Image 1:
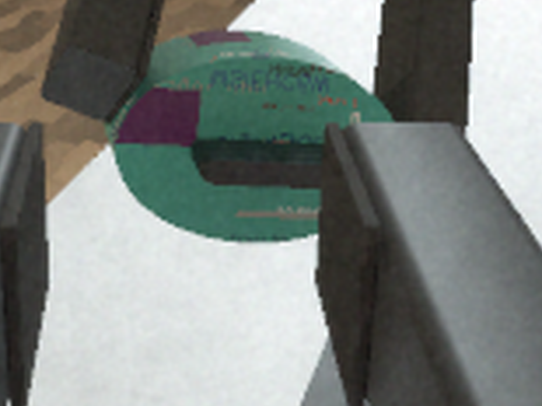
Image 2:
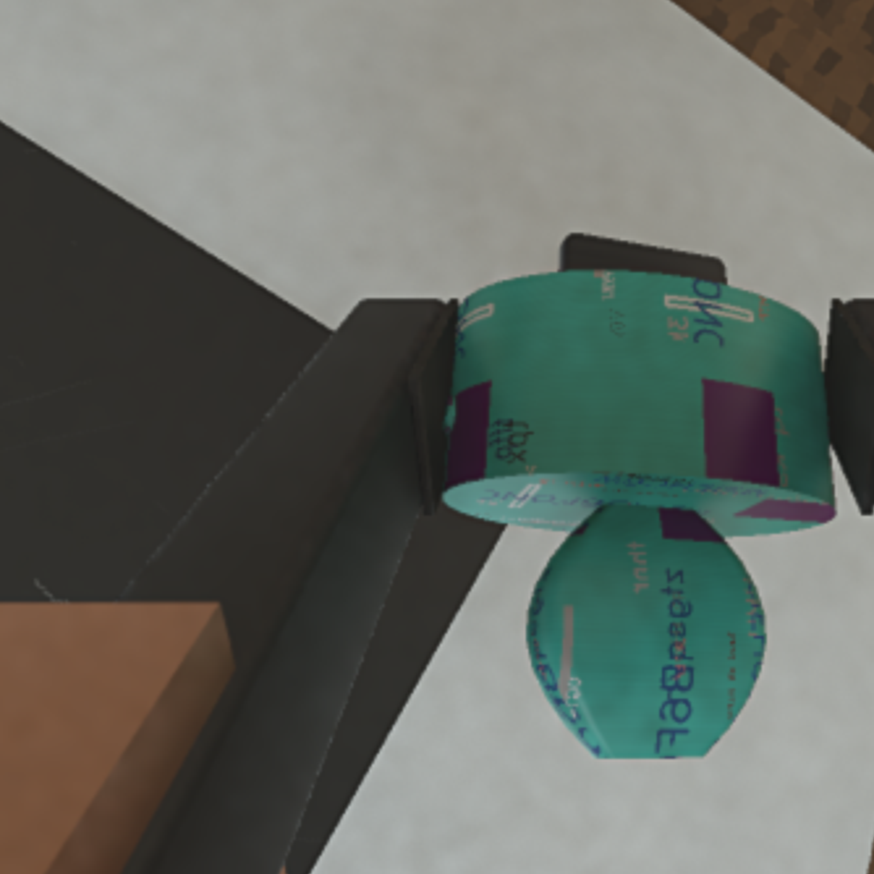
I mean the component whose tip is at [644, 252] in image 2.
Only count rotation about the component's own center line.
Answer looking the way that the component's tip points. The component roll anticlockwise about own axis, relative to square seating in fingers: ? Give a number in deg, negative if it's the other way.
-19

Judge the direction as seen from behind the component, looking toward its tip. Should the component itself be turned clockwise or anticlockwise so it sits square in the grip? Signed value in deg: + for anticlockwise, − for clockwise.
19

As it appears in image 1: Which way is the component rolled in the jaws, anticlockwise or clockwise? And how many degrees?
Anticlockwise, 19°

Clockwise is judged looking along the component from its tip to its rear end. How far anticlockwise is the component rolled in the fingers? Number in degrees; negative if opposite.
19
